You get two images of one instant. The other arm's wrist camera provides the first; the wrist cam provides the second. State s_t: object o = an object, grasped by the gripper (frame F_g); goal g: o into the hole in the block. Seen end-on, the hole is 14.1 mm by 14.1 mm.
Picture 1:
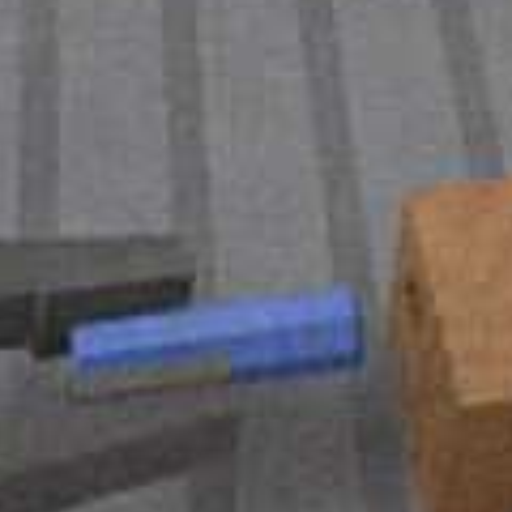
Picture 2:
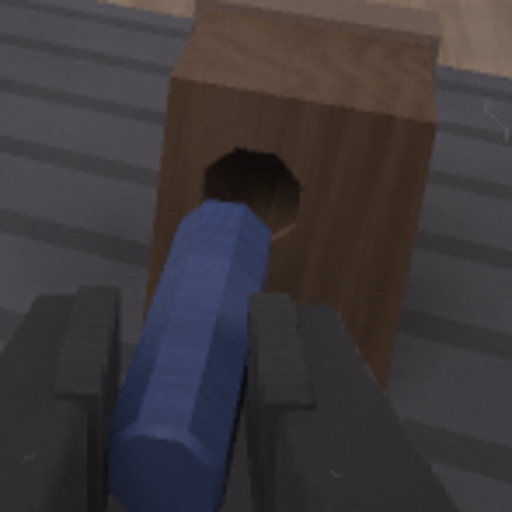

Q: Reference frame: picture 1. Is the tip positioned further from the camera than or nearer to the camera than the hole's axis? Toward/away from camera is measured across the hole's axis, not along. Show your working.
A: Picture 1: tip at [358, 325], hole at [413, 321]
Picture 2: tip at [226, 238], hole at [250, 196]
Let g be the gap along the axis, d the offset away from picture 1's camera, and s the offset downward in picture 1
s ≈ -0.5 mm
In picture 1 it looks 8.9 mm out along the axis: 0.98 g + 0.19 d = 8.9
In picture 2 it looks 6.5 mm out along the axis: 0.48 g + 0.8 d + 0.37 s = 6.5
Solving: g = 8.4 mm, d = 3.3 mm
=> further
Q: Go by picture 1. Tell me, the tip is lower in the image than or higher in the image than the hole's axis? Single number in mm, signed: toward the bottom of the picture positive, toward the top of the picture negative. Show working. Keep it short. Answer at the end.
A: Tip at [358, 325], hole at [413, 321]
Gap along the axis ≈ 8.4 mm
Pushed straight in, it lands at [409, 319]
Its miss has a component of 2.9 px toward the top of the picture
Scale that way ≈ 6.3 px/mm
Offset = 2.9 / 6.3 = 0.5 mm
=> -0.5
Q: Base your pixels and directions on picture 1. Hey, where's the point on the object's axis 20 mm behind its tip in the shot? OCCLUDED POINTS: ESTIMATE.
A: [233, 343]
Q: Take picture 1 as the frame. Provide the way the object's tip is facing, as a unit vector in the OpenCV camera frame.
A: [0.99, -0.14, 0.07]
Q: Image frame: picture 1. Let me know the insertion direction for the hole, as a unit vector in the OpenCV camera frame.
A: [0.99, -0.11, 0.12]
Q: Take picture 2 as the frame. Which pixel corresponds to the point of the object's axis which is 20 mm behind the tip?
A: [202, 327]
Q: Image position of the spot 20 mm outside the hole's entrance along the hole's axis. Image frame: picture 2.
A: [232, 268]
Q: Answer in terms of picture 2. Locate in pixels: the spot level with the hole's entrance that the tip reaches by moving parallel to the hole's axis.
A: [234, 209]
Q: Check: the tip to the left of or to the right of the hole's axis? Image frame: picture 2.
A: left
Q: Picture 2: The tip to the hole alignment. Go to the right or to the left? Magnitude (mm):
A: right, 1.8 mm
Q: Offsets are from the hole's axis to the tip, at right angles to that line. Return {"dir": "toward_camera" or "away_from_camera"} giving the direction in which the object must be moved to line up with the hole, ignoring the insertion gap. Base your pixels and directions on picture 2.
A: {"dir": "toward_camera"}
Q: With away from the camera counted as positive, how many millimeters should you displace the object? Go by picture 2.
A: -2.9 mm
